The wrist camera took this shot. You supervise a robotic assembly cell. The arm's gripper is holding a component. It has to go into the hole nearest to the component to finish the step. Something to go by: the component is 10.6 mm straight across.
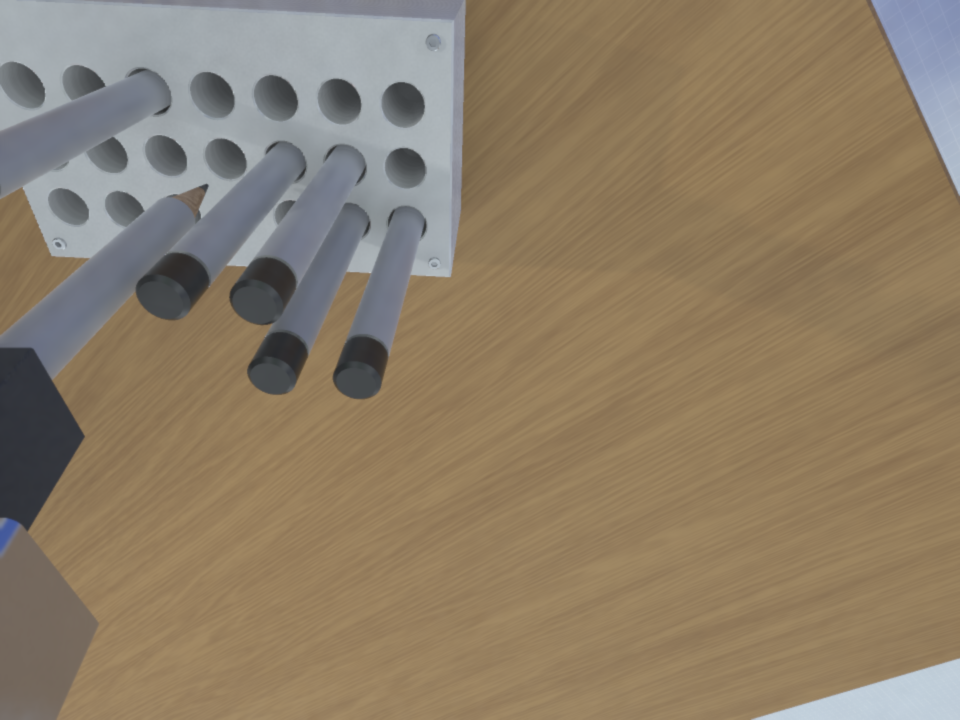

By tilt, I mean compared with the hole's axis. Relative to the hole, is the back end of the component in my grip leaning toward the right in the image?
Yes
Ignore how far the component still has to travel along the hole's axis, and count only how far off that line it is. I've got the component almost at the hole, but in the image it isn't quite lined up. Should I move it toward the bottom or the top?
top
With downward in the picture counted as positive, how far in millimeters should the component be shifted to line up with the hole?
-2 mm
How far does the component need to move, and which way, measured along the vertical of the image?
2 mm toward the top
